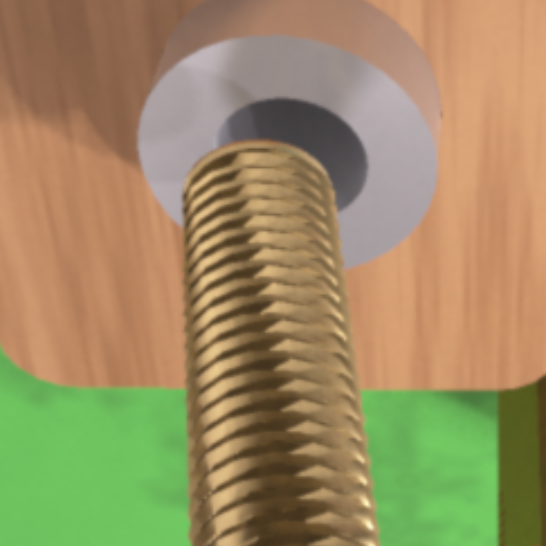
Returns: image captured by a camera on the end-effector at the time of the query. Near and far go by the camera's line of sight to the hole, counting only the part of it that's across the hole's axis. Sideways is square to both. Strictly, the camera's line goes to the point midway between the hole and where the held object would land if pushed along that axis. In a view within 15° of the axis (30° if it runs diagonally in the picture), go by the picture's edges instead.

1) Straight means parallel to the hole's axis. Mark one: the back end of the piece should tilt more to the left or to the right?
left

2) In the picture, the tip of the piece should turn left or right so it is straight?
right

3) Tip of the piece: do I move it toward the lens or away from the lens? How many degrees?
Away from the lens, 3°

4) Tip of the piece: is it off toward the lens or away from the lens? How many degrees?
Toward the lens, 3°

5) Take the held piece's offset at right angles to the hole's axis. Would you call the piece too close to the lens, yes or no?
Yes

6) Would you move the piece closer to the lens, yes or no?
No
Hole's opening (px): [291, 161]
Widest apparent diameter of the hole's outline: 156 px
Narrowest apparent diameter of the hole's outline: 120 px
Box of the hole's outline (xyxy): [213, 98, 367, 221]
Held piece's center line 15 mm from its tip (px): [270, 346]
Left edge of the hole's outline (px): [213, 144]
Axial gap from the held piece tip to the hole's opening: 7.3 mm
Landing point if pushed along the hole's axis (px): [271, 136]
